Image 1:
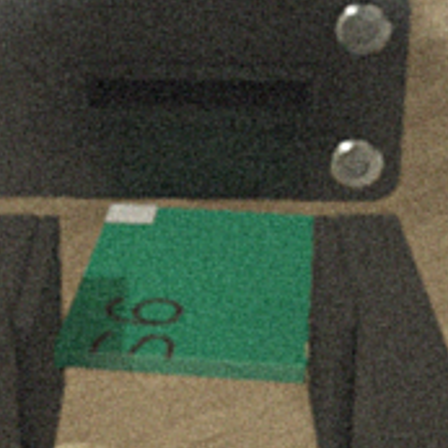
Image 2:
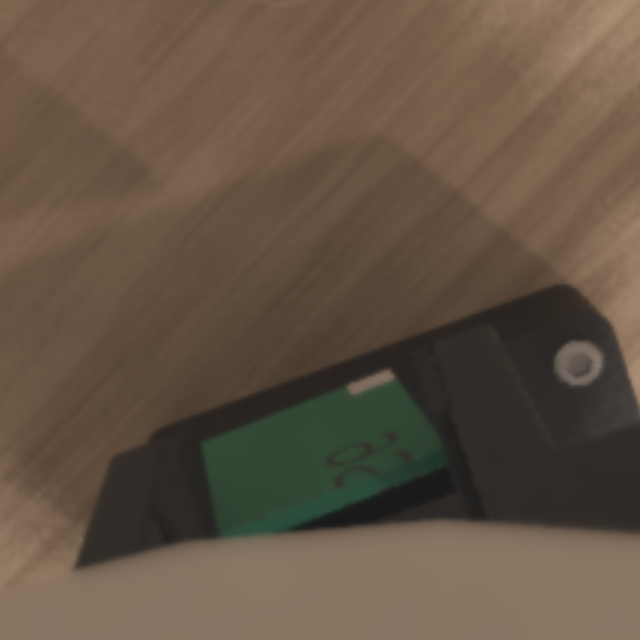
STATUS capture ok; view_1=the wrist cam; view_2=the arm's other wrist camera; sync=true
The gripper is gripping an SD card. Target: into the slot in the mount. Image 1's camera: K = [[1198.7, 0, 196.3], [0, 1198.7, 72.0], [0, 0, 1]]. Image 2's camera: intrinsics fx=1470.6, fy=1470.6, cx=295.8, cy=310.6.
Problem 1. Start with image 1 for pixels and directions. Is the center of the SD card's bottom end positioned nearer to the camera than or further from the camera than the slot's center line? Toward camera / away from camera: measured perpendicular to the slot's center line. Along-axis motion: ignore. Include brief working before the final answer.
Image 1: leading end at [212, 216], slot at [197, 94]
Image 2: leading end at [298, 413], slot at [353, 513]
Let g be the gap along the axis, d the offset away from image 1's camera, and s the offset to the right in image 1
s ≈ 2.1 mm
In image 1 it looks 14.4 mm out along the axis: 0.34 g + 0.94 d - 0.02 s = 14.4
In image 2 it looks -12.9 mm out along the axis: 0.37 g - 0.92 d + 0.14 s = -12.9
Solving: g = 1.3 mm, d = 14.9 mm
So: further
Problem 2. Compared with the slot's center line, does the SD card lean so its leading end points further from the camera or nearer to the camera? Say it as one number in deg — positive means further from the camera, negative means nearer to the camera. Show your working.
If it were straight, the SD card would be seen about 26° from end-on
It's seen about 27° from end-on
Its back end leans 27 - 26 = 1° further from the camera, so its leading end points nearer to the camera
So: -1
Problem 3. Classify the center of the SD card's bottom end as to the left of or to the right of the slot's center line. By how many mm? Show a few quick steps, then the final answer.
Leading end at [212, 216], slot at [197, 94]
Gap along the axis ≈ 1.3 mm
Pushed straight in, it lands at [212, 212]
Its miss has a component of 18.0 px to the right
Scale that way ≈ 8.48 px/mm
Offset = 18.0 / 8.48 = 2.1 mm
So: 2.1 mm right
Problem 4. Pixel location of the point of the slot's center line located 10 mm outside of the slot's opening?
[196, 126]
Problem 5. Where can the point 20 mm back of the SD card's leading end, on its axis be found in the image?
[192, 302]
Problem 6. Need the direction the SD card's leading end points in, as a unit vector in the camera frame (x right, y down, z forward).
[0.11, -0.33, 0.94]
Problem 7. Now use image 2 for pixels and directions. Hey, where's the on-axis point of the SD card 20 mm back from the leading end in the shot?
[320, 462]
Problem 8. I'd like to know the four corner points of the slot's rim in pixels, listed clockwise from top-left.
[250, 535], [447, 465], [457, 492], [261, 561]
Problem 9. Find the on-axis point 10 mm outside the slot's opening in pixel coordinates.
[359, 545]
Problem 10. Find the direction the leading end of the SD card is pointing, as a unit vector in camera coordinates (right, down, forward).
[-0.12, -0.20, 0.97]
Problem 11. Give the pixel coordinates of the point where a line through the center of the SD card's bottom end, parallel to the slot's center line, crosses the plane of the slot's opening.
[297, 410]
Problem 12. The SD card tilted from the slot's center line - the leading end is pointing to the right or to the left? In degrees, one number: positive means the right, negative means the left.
-5
